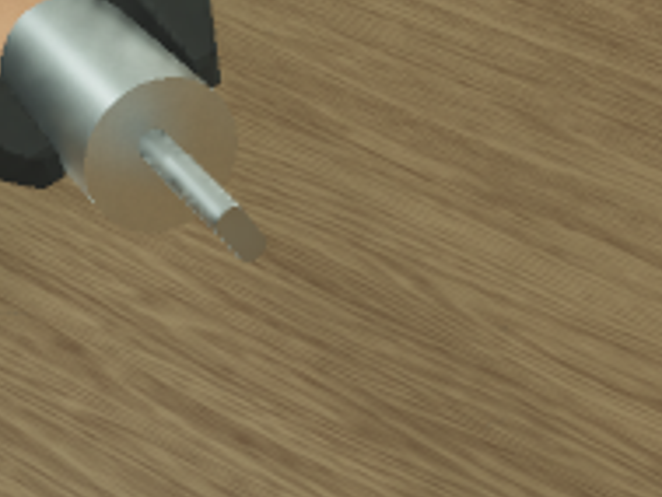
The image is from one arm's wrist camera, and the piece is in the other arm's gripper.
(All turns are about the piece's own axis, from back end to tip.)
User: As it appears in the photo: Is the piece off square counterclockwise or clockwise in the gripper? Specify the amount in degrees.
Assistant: 16 degrees counterclockwise
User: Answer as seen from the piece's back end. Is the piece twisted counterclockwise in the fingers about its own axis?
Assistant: No
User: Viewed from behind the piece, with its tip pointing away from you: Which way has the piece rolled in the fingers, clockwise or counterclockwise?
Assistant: Clockwise
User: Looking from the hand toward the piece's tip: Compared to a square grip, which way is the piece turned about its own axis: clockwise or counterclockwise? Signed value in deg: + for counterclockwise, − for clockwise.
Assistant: -16
